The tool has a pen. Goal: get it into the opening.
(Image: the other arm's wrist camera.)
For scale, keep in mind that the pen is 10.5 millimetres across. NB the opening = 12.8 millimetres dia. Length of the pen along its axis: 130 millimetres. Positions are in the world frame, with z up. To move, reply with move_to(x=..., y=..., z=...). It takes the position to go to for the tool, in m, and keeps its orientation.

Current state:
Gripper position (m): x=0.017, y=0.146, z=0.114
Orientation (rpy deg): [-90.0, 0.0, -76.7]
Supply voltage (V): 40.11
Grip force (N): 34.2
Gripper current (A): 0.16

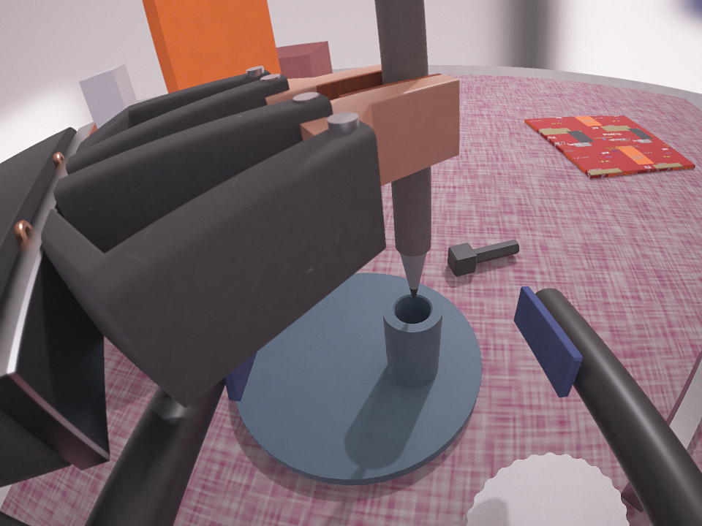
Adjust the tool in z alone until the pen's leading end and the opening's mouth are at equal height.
move_to(x=0.017, y=0.146, z=0.108)

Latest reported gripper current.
0.16 A
